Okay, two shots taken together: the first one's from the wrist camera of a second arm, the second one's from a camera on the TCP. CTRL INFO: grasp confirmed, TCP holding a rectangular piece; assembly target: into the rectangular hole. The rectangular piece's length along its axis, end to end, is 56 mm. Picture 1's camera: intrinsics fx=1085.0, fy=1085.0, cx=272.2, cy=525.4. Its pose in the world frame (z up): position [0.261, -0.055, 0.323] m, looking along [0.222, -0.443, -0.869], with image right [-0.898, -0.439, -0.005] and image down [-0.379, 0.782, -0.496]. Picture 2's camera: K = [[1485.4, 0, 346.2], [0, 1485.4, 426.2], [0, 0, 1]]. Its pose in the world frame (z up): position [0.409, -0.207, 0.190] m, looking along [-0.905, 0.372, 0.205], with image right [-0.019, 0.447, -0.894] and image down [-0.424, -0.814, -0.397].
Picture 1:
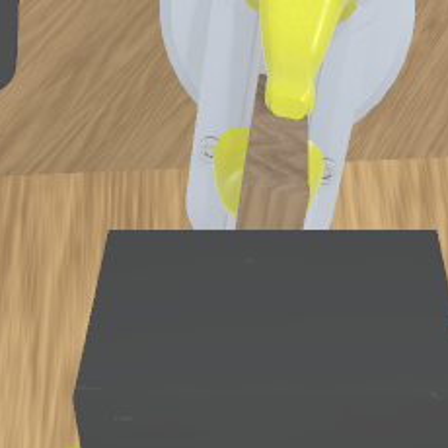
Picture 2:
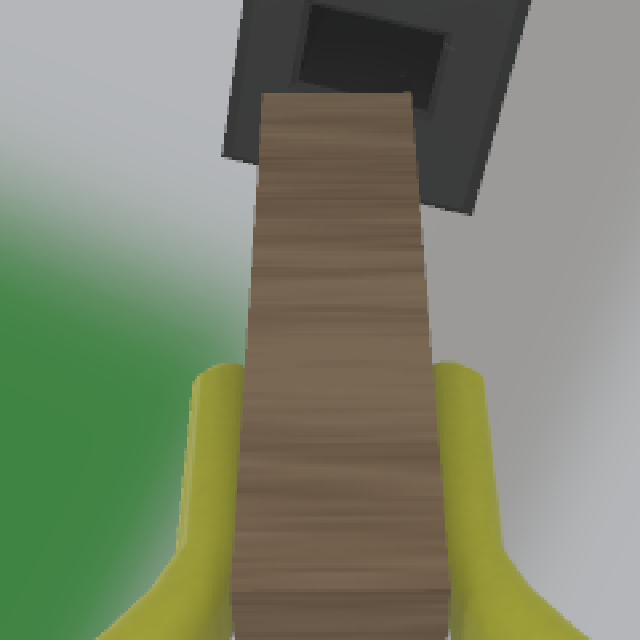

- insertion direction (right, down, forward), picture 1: [0.00, 0.70, -0.71]

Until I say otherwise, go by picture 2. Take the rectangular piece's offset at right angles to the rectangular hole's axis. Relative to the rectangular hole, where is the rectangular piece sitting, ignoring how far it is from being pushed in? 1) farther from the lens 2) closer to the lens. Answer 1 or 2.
2

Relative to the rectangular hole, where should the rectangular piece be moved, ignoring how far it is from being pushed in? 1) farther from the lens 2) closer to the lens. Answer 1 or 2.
1
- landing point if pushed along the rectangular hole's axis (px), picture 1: [266, 329]
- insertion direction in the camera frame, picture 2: [0.15, -0.63, 0.76]

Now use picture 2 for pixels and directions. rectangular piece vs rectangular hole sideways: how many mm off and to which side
0.9 mm, left

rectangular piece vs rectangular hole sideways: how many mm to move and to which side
0.9 mm, right
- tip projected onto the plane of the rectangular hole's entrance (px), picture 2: [366, 42]

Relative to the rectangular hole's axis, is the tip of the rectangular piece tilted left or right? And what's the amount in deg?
left, 10°

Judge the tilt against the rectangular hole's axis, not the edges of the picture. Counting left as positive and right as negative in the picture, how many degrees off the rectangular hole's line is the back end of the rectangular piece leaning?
-10°
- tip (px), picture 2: [337, 132]
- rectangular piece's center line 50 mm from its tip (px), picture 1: [275, 128]
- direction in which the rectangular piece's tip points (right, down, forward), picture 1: [-0.02, 0.57, -0.82]
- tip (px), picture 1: [267, 243]
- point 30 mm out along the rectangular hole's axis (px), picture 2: [318, 225]

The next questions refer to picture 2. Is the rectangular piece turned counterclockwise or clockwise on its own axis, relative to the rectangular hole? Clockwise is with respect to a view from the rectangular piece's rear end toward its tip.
counterclockwise

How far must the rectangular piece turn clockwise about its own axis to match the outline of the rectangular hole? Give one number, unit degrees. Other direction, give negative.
+10
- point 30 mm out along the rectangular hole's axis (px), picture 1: [282, 199]
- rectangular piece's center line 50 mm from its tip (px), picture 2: [340, 559]
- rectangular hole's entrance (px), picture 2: [369, 61]
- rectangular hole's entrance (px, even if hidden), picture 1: [283, 334]

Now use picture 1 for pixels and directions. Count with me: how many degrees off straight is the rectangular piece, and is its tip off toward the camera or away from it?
9 degrees, toward the camera.

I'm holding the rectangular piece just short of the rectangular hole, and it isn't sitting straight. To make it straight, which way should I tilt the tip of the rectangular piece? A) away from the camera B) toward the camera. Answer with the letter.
A
